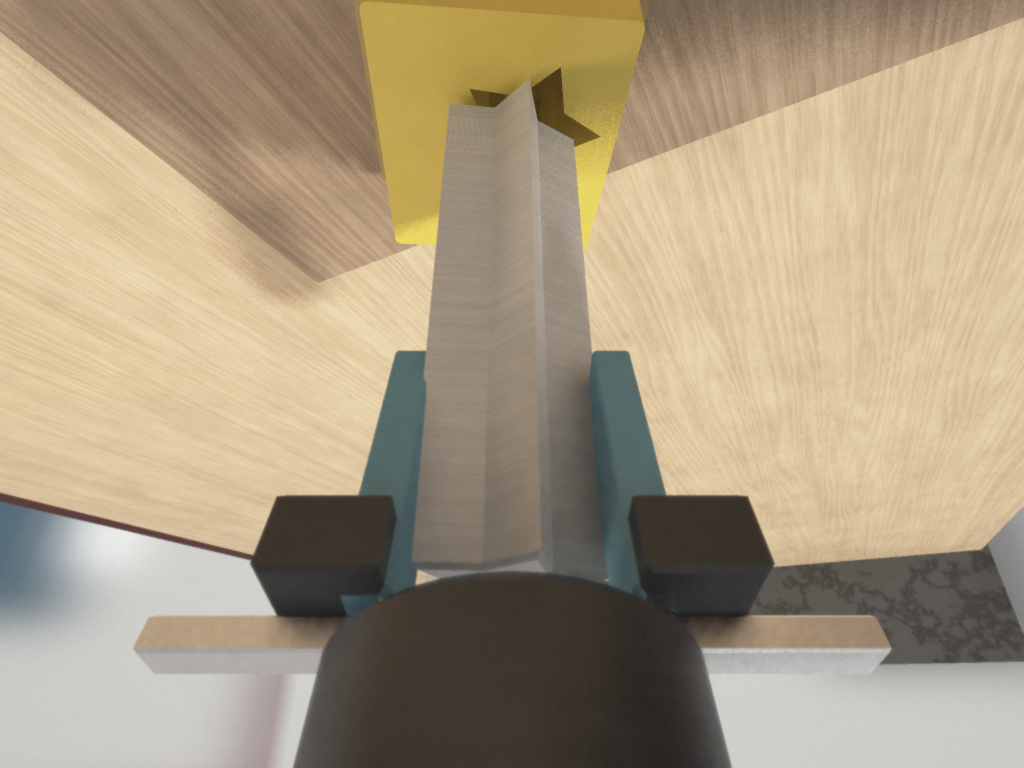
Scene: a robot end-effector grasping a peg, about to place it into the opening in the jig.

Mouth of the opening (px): (528, 132)
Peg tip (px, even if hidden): (507, 137)
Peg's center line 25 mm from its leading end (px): (506, 188)
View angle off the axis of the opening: 38°
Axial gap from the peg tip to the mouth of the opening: 2.2 mm
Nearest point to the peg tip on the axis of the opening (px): (528, 136)
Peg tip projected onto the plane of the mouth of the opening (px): (507, 133)

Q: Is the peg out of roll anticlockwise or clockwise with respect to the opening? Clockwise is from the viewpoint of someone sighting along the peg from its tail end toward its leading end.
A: Anticlockwise

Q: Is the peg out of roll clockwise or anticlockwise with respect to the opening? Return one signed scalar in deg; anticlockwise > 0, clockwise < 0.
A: +4

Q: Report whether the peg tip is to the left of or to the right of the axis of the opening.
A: Left

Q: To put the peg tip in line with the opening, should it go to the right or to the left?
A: Right

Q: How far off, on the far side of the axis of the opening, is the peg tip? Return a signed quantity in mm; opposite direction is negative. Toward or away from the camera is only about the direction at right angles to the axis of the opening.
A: +0.2

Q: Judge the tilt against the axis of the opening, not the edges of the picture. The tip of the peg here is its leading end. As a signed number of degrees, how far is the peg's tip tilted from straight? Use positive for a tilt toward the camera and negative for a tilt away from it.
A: -2°

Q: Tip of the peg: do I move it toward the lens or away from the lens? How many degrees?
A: Toward the lens, 2°
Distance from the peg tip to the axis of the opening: 7.2 mm
